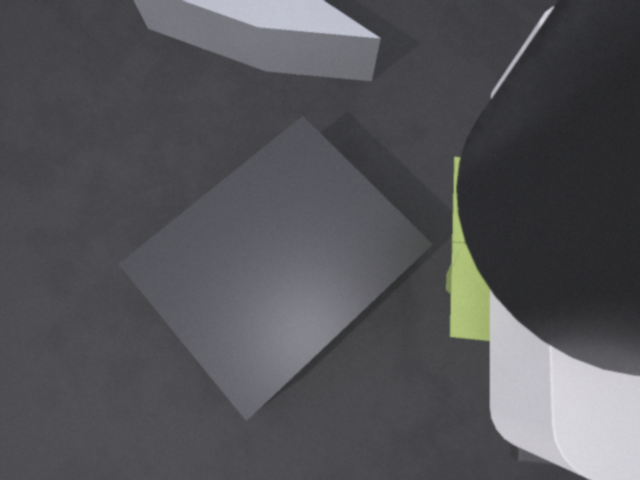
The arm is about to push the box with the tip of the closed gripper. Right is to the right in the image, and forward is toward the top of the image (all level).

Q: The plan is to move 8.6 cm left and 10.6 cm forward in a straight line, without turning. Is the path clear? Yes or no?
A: No
